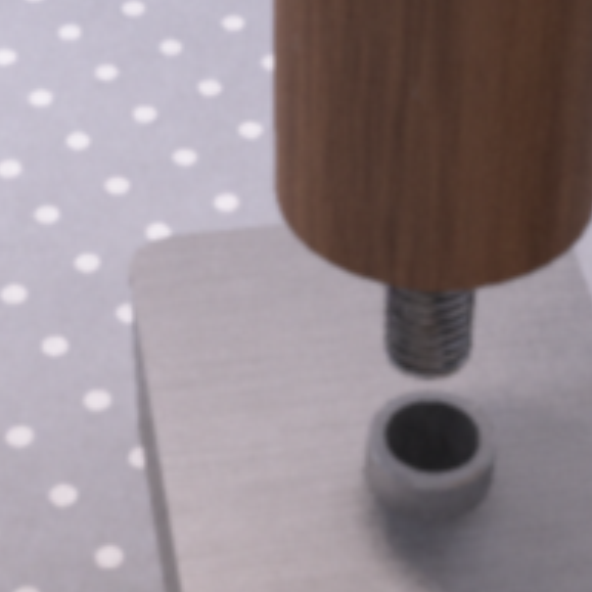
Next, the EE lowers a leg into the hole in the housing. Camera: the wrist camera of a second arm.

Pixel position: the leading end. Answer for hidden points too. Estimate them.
(427, 351)
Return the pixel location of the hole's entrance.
(432, 436)
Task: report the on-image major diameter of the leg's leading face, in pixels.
86 px
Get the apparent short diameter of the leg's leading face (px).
59 px
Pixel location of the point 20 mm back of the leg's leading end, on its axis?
(436, 173)
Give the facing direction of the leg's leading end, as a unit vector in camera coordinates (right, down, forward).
[0.00, 0.70, 0.72]
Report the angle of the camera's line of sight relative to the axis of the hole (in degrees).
41°
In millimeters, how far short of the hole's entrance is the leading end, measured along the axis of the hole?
10.3 mm
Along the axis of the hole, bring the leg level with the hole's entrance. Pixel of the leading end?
(419, 426)
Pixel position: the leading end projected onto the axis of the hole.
(440, 361)
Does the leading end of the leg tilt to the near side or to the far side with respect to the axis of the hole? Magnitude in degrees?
near side, 3°
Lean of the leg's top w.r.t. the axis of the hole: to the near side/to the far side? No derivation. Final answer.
far side
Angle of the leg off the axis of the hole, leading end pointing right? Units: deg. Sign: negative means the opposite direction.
2
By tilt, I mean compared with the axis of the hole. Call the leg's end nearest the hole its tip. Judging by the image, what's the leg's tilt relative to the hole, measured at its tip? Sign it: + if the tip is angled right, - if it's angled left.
2°
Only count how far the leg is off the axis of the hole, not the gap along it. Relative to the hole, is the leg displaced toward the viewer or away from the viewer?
Away from the viewer
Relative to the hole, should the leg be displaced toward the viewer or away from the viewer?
Toward the viewer
